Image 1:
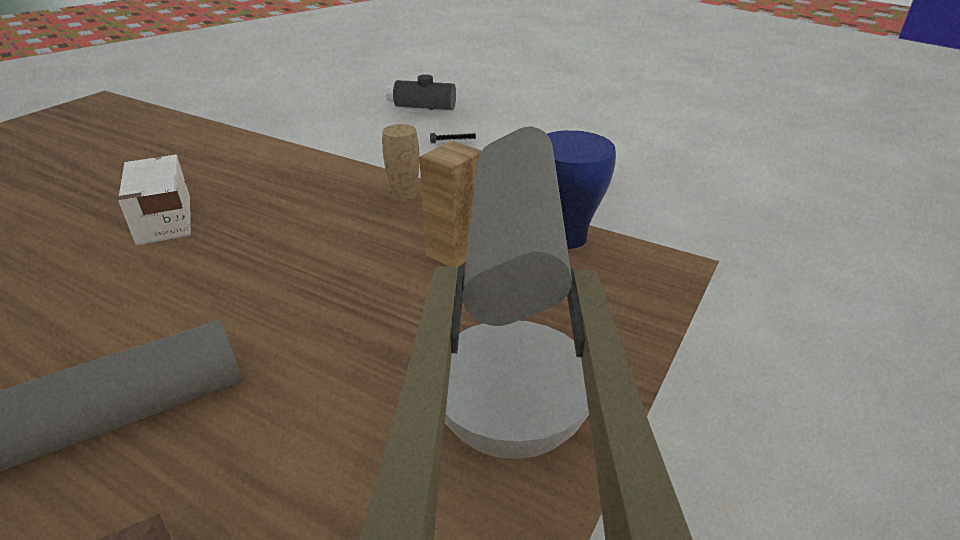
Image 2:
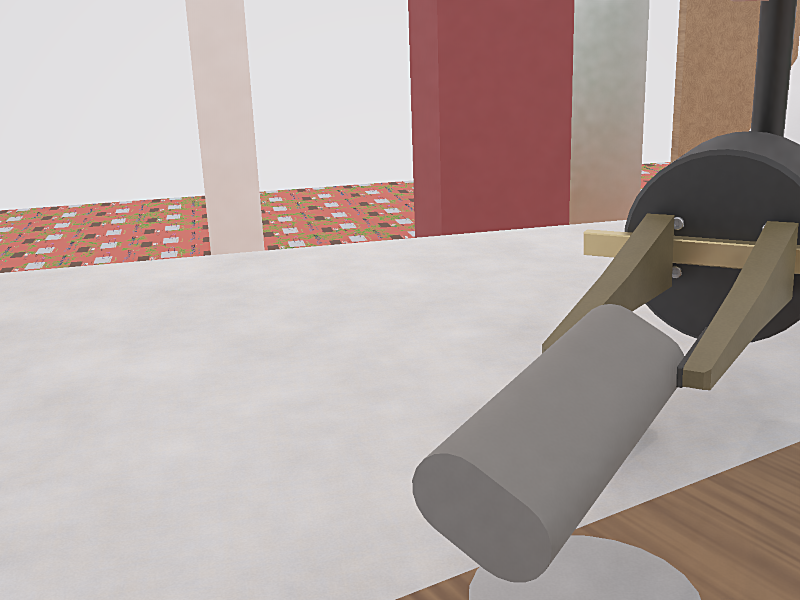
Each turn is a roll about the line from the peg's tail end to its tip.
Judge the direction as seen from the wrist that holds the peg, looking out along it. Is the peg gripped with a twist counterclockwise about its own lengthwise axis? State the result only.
yes
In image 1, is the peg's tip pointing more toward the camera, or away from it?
away
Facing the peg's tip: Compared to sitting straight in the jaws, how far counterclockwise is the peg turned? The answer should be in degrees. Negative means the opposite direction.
-29
